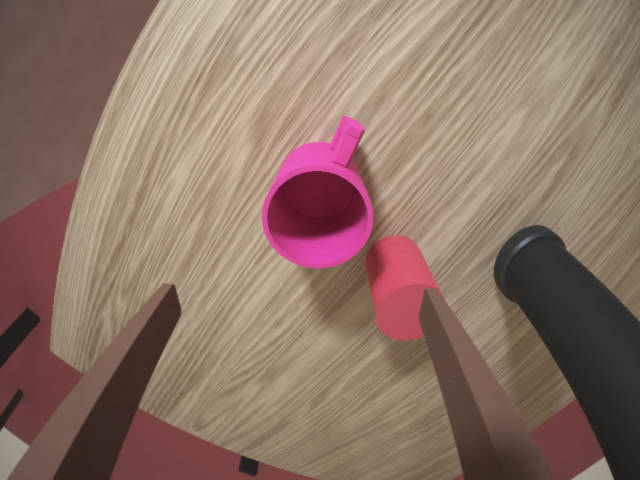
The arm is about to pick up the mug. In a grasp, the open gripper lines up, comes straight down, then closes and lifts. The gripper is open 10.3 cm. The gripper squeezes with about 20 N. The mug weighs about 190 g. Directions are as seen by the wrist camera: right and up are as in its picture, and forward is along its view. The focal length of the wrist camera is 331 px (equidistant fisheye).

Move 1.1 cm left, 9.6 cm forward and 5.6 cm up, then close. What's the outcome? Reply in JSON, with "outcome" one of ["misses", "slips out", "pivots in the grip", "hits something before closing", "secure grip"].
{"outcome": "hits something before closing"}

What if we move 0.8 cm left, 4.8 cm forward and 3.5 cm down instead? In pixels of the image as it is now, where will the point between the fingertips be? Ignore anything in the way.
[288, 347]

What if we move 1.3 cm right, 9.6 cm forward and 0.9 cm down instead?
[324, 289]

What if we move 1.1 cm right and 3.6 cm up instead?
[323, 214]

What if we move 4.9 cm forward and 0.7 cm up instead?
[302, 273]

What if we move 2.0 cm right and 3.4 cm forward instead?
[341, 290]

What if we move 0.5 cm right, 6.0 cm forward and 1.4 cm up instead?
[313, 260]

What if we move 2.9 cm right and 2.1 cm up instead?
[369, 252]

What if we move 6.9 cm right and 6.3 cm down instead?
[446, 427]
